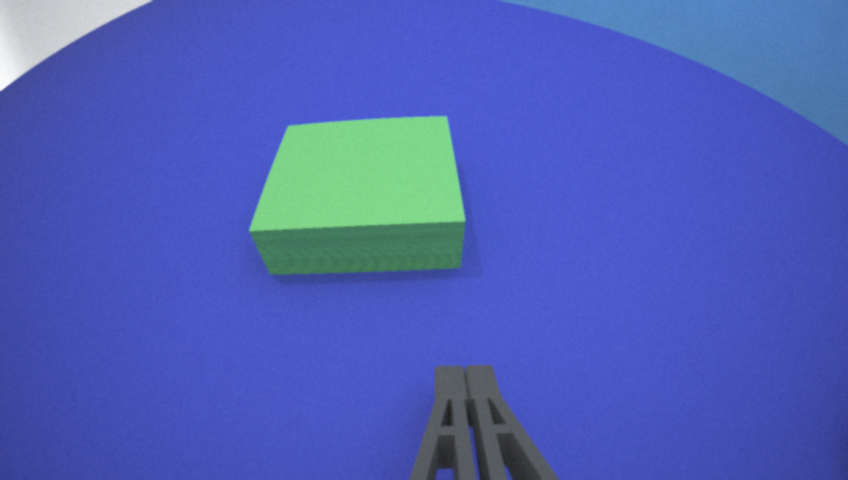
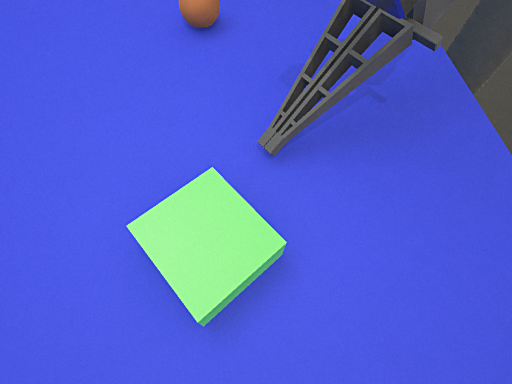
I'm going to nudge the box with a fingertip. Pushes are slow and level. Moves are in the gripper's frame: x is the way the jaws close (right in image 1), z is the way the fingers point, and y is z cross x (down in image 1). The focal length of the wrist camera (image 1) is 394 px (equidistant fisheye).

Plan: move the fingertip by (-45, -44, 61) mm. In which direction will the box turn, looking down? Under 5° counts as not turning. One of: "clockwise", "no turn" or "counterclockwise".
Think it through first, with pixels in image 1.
The push goes from (463, 379) to (342, 199).
In image 1, it goes mostly up.
The center of mass is at (363, 187). Projected to the push's height, it's at (364, 192).
The push's line passes left of the center of mass.
Pushing up, left of the center of mass, turns it clockwise.
Answer: clockwise

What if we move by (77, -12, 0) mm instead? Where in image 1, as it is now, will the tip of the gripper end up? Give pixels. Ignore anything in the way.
(696, 328)

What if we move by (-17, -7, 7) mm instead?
(403, 349)
